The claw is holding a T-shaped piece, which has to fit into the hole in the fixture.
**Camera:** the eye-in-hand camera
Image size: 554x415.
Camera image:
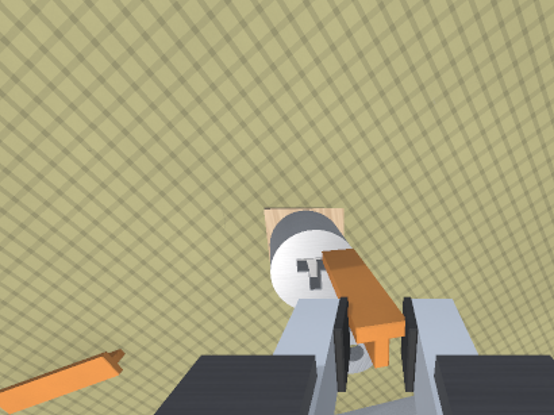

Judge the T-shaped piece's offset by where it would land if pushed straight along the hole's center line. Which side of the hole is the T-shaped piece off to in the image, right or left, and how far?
Right, 11.9 mm
